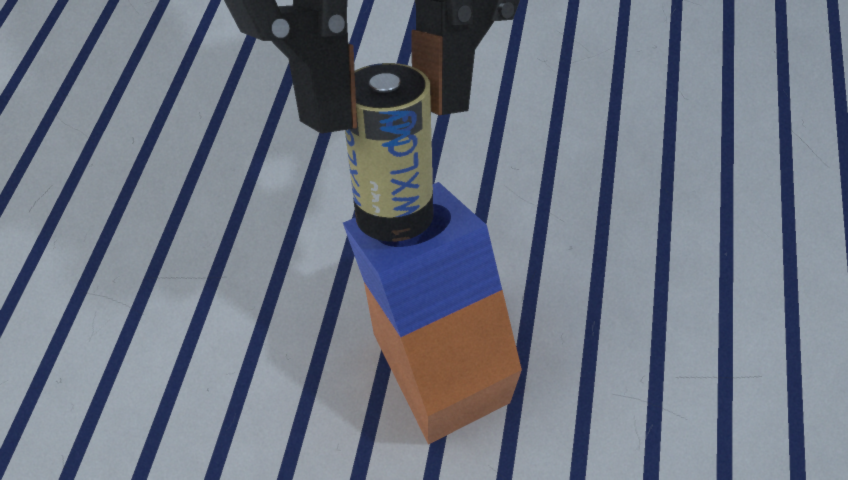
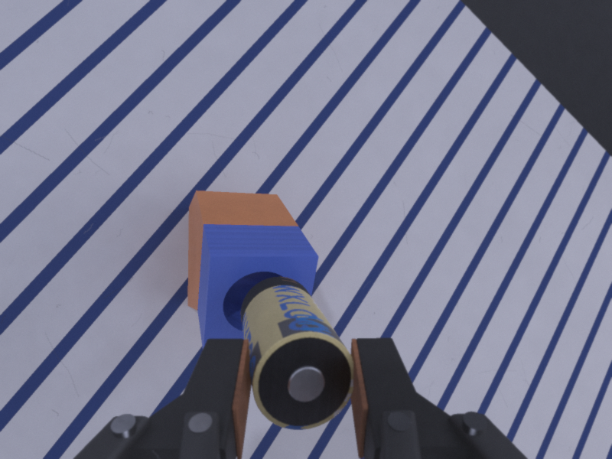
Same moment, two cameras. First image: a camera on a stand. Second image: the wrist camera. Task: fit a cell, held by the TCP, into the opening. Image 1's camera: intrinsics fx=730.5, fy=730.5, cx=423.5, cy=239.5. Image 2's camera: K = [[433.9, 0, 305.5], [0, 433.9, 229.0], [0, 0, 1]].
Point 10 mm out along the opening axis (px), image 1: (405, 199)
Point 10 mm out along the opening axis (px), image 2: (265, 319)
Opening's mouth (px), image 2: (259, 303)
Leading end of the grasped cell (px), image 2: (277, 311)
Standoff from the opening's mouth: 0.0060 m
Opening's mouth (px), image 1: (413, 224)
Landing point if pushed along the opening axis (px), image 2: (273, 302)
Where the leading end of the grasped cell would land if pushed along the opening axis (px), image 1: (399, 230)

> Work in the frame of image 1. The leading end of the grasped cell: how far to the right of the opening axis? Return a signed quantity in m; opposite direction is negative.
-0.0051

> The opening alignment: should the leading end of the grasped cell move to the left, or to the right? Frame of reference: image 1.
Right

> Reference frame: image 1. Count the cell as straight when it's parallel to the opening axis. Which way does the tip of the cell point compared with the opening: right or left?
Left

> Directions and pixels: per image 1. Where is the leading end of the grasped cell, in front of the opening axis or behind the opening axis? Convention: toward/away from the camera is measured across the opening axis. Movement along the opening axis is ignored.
In front

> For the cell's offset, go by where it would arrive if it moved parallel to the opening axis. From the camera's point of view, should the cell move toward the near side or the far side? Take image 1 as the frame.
Toward the far side.
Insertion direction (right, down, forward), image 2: [-0.29, -0.42, 0.86]
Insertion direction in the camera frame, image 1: [0.24, 0.82, 0.52]
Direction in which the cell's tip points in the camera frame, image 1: [0.03, 0.73, 0.69]
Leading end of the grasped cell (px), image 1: (394, 215)

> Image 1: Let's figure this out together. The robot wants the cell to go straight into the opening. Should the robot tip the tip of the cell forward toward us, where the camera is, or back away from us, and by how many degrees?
Forward toward us, 13 degrees.

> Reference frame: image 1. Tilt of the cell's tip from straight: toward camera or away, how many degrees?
Away, 13°
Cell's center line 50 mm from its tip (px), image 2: (305, 382)
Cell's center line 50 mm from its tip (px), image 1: (384, 85)

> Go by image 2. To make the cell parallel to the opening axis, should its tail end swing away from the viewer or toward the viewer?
Away

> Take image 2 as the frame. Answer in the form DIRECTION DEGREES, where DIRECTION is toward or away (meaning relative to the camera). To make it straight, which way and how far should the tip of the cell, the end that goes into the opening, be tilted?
toward 16

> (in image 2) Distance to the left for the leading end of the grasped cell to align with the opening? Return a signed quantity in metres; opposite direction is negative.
0.0049

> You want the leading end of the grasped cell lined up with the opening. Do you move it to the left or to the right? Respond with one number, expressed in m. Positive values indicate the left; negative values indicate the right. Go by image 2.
0.0049
